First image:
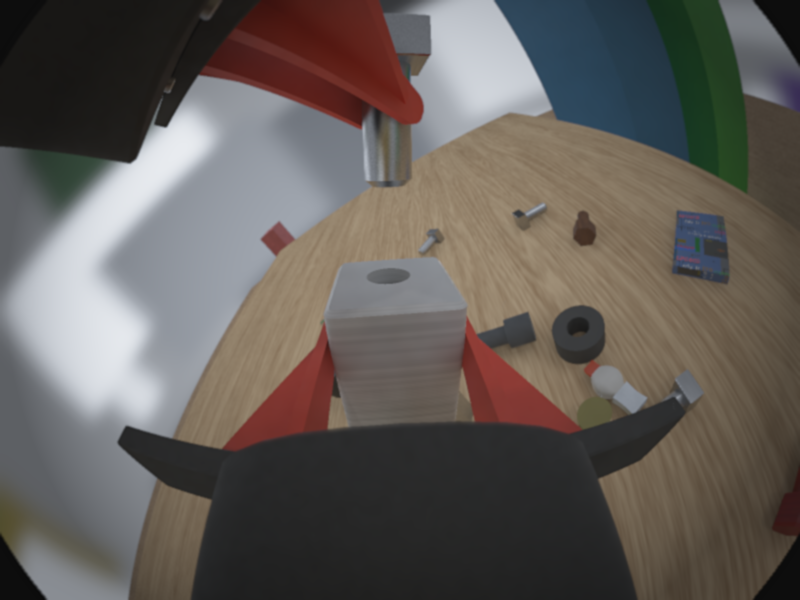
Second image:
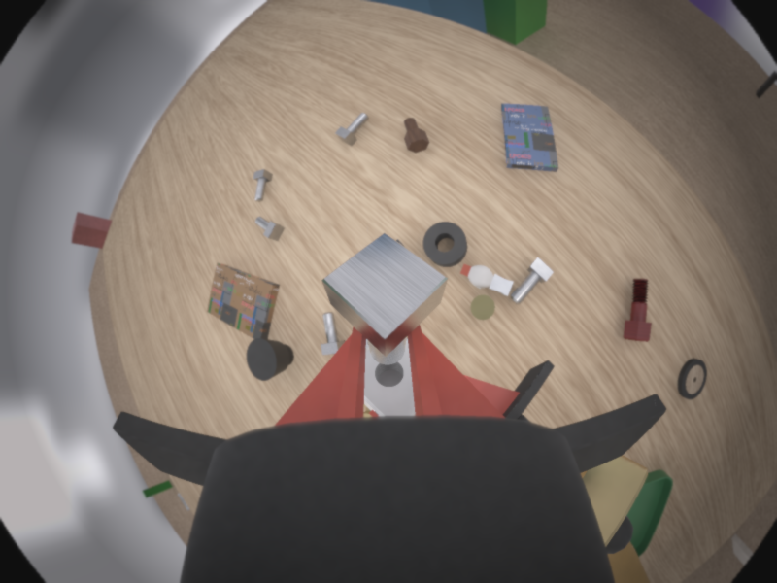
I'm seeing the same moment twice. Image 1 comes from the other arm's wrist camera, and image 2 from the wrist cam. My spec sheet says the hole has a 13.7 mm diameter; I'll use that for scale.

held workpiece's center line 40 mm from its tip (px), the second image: [385, 295]
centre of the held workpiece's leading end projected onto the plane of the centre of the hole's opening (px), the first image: [393, 275]
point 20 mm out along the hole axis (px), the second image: [386, 359]
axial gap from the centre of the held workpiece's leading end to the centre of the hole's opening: 28 mm
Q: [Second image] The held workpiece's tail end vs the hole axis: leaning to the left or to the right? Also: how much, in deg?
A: right, 3°
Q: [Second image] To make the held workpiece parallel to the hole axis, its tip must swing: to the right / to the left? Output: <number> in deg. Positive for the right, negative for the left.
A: 3
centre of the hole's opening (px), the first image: [388, 275]
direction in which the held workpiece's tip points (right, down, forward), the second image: [0.01, 0.53, 0.85]
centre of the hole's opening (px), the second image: [389, 373]
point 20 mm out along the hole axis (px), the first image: [384, 211]
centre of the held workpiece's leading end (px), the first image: [388, 185]
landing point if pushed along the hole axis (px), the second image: [391, 370]
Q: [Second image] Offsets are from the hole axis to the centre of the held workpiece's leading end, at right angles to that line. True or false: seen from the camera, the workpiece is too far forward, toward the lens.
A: False
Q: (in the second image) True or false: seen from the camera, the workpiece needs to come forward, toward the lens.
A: True
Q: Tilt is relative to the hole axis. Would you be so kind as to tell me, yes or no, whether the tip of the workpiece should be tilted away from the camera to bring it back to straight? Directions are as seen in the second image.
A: No
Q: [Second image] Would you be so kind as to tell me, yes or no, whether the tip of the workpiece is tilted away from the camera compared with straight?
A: Yes
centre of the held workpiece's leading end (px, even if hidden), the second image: [387, 349]
